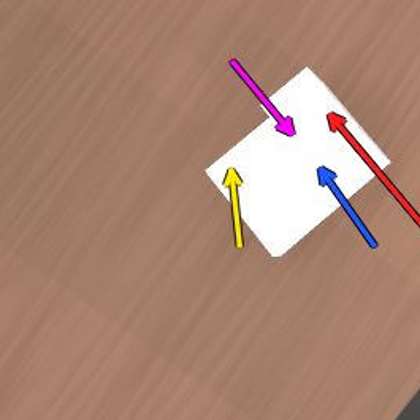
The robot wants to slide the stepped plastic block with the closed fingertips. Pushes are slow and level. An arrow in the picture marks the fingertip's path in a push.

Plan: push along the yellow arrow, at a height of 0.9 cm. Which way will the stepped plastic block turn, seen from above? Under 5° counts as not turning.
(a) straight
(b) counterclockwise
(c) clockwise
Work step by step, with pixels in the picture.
The push goes from [239, 245] to [231, 170].
In the picture, it goes mostly up.
The center of mass is at [309, 153].
The push's line passes left of the center of mass.
Pushing up, left of the center of mass, turns it clockwise.
Answer: c
